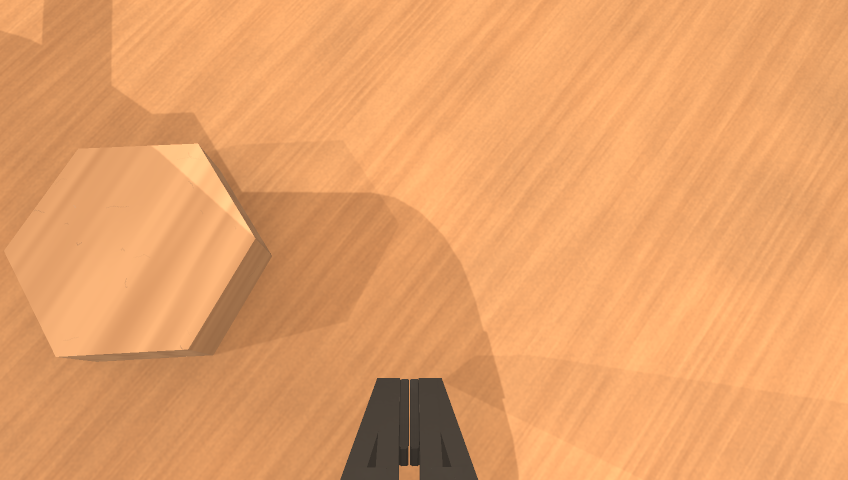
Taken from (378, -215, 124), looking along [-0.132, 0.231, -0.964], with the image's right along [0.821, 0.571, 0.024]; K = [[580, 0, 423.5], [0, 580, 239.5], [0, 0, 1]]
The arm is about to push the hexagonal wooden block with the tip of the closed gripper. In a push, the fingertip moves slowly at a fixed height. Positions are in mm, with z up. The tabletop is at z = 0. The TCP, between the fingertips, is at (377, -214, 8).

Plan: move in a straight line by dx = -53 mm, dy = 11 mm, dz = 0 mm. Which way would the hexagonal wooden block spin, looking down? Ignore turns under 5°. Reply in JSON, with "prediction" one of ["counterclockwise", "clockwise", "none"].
{"prediction": "counterclockwise"}

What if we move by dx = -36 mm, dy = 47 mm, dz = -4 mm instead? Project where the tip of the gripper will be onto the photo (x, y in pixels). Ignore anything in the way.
(398, 117)
